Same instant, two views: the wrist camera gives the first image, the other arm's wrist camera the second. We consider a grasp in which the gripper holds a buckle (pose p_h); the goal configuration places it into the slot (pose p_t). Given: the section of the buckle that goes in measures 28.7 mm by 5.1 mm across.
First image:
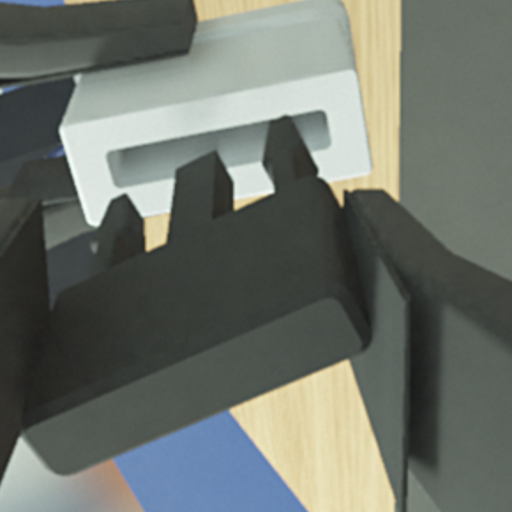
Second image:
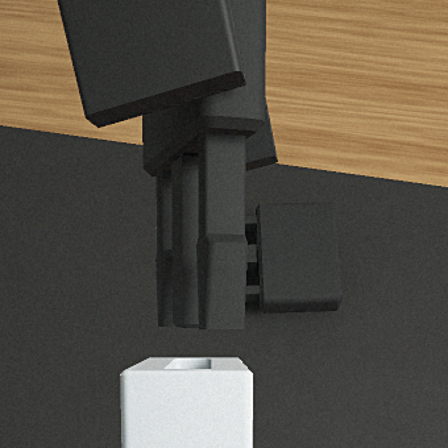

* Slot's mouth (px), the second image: (190, 363)
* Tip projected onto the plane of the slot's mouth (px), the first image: (206, 158)
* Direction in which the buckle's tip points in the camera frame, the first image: [0.01, -0.46, 0.89]
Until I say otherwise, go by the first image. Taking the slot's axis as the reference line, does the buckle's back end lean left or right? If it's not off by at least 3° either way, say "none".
none
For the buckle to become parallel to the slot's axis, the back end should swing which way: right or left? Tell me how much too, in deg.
1° right
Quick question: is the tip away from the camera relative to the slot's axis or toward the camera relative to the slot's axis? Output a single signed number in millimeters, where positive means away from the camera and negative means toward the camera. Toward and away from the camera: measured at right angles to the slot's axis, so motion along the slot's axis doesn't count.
1.2
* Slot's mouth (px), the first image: (218, 149)
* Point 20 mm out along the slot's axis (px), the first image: (217, 221)
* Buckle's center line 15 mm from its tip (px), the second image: (195, 211)
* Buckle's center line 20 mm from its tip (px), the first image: (199, 251)
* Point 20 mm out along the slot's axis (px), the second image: (190, 213)
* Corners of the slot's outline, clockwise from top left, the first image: (103, 151), (326, 107), (333, 148), (114, 190)
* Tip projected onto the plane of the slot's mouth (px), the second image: (196, 363)
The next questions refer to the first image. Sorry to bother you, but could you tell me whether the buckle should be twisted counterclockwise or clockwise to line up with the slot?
Clockwise
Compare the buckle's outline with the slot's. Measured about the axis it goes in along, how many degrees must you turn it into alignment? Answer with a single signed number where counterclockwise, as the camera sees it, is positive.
-16 degrees
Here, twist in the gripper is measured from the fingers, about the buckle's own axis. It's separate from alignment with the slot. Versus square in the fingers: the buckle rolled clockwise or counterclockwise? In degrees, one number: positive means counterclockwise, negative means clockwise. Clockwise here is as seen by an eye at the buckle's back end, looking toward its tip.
27
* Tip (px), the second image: (196, 327)
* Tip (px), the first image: (205, 173)
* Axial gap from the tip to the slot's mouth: 4.8 mm
